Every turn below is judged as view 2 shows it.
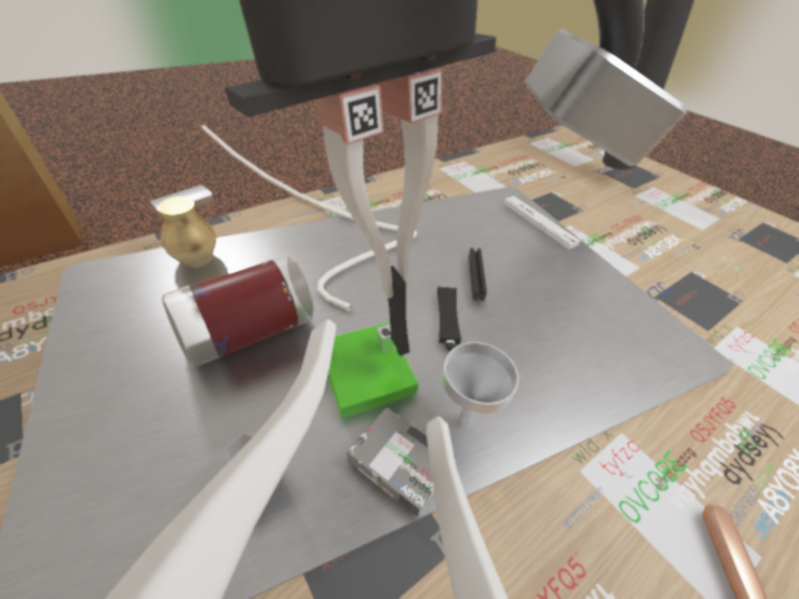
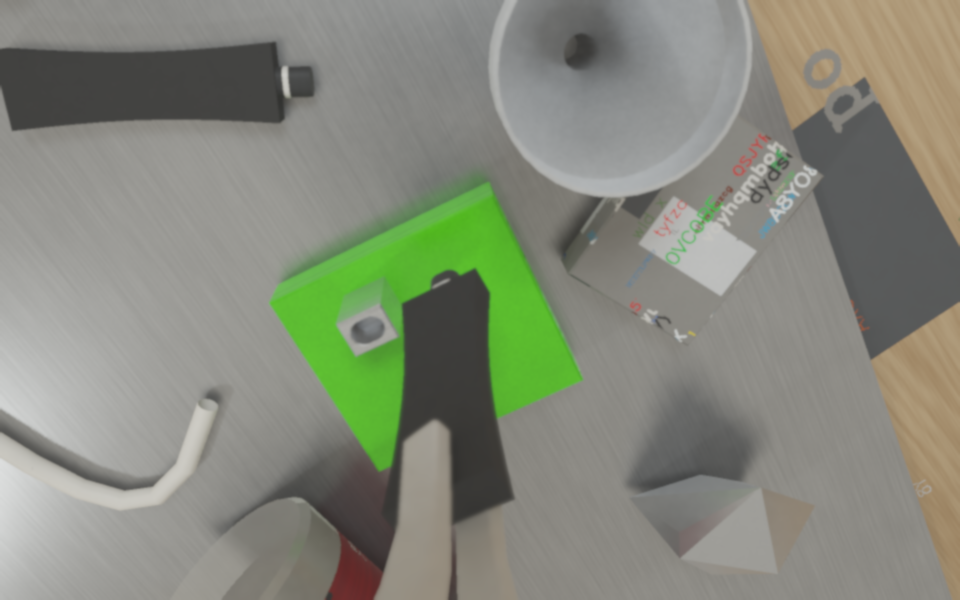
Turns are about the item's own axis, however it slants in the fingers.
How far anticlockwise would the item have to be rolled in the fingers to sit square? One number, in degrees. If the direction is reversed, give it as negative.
+13
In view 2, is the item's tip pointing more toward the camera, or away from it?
away
